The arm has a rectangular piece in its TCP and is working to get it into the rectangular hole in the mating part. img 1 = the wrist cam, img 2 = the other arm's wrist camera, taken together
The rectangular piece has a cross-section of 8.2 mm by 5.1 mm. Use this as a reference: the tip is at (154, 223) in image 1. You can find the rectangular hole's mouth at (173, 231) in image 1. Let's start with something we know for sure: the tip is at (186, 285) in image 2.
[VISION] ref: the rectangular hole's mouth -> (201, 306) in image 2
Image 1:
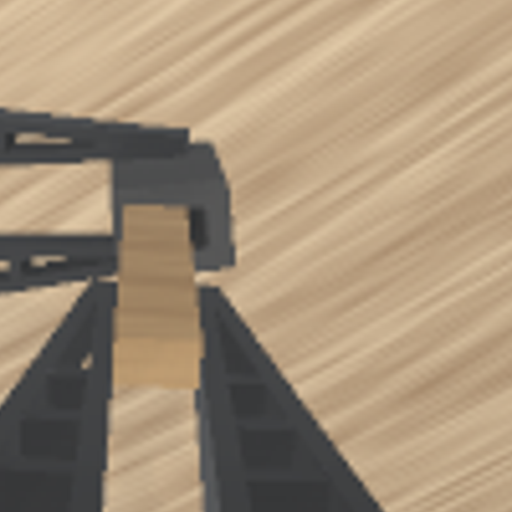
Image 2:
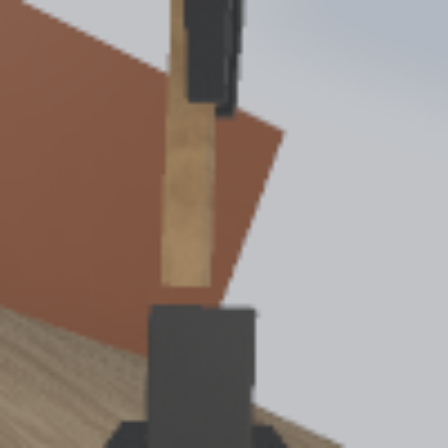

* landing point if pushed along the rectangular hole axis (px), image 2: (185, 305)
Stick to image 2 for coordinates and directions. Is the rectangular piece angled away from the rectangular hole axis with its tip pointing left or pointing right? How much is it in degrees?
0.0°
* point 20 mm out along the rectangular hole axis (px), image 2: (206, 150)
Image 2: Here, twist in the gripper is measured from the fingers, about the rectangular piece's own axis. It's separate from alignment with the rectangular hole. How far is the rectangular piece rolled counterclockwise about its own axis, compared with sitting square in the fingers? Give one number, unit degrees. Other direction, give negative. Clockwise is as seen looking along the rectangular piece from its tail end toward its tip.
0.0
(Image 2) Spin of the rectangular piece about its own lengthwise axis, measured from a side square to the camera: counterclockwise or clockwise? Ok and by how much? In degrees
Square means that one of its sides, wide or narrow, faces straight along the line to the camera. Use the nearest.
Hard to tell from this view: probably between 16.0° clockwise and 16.0° counterclockwise. I'd look again from closer, or from another side.
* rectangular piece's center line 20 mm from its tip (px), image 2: (191, 127)
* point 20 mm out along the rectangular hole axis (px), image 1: (182, 280)
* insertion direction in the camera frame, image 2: [-0.04, 0.98, -0.21]
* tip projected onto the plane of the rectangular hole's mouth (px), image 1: (153, 218)
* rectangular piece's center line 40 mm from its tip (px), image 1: (156, 338)
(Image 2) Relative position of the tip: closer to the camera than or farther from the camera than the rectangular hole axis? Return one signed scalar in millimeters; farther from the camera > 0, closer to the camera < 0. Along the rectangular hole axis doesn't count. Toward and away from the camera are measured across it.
-2
